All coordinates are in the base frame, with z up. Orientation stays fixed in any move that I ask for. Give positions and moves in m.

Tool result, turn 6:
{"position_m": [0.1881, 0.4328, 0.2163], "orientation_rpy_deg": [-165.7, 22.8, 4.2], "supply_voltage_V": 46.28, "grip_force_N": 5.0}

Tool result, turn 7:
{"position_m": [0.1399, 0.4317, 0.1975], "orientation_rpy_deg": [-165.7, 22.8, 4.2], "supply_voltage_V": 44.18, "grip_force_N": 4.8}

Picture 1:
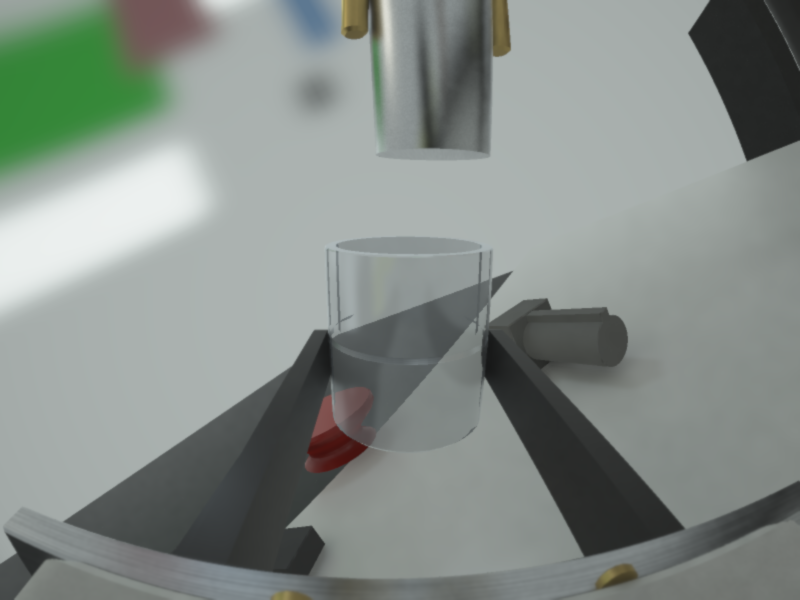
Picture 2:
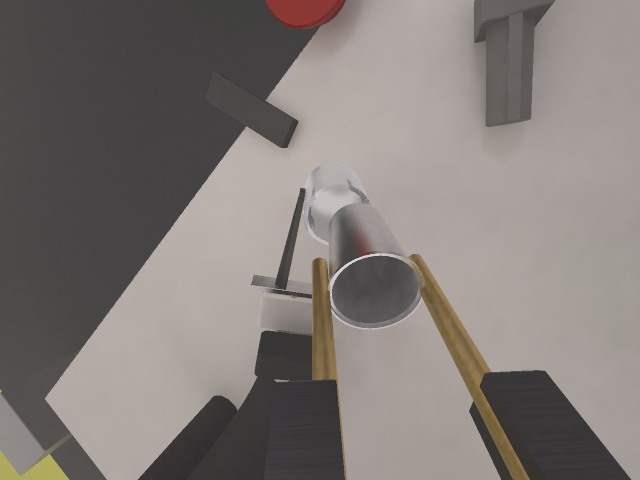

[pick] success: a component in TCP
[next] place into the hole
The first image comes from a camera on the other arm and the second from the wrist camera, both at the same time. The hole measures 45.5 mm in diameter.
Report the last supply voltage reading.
44.18 V
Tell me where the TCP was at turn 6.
[0.1881, 0.4328, 0.2163]
